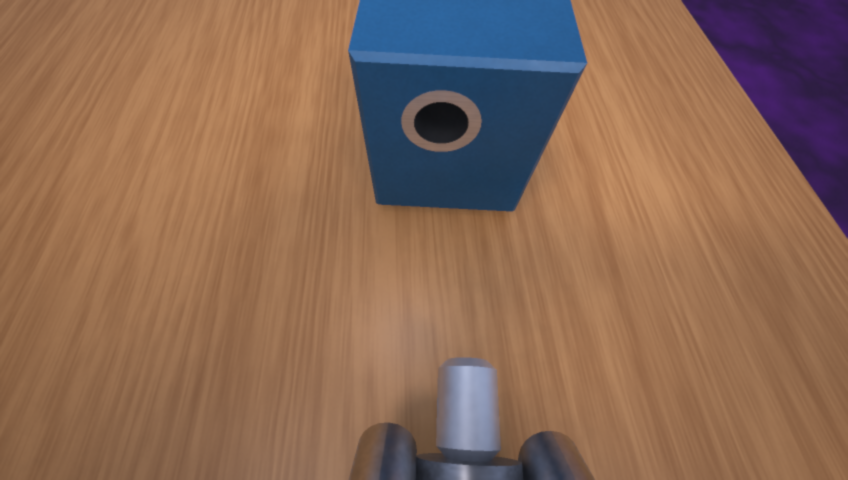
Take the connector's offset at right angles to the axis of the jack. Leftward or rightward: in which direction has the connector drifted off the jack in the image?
Rightward
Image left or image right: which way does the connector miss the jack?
Image right
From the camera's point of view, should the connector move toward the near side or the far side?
Toward the near side.
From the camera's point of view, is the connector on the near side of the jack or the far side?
The far side.
